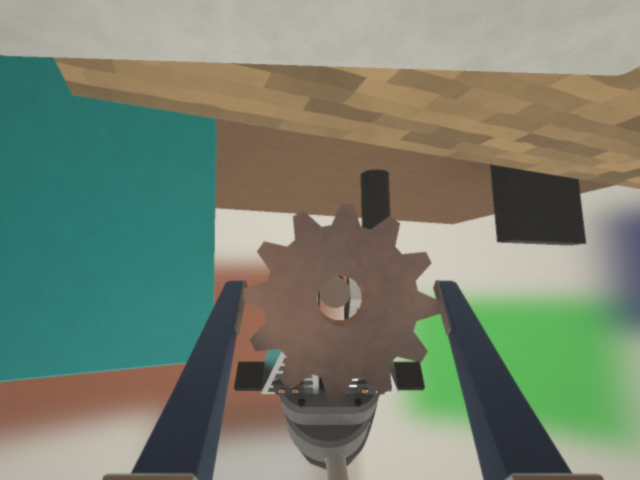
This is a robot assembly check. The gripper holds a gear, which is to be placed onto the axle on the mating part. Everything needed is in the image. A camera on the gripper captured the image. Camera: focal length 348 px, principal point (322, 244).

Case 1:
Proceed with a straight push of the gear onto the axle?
Yes. It's lined up and straight, so slide it straight on.
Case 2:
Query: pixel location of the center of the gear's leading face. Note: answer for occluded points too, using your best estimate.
(339, 297)
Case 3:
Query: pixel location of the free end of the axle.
(335, 292)
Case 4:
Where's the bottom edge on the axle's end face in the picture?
(335, 308)
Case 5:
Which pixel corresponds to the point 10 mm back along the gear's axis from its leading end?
(341, 300)
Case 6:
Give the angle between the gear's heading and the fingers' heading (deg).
49.5
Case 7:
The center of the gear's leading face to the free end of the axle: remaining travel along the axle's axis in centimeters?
Unclear when looking along the axis: probably 1.80 to 3.20 cm. A look from the side would help.
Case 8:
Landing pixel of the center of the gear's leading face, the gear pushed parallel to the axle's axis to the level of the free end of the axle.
(336, 293)
